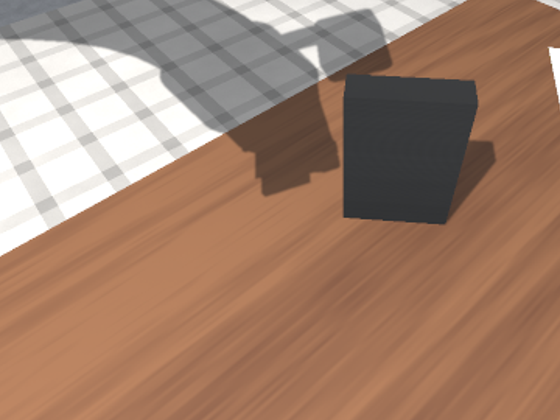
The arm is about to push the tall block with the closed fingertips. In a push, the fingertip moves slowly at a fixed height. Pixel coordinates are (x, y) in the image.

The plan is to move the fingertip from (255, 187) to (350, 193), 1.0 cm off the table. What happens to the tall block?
It slides along with almost no turn.
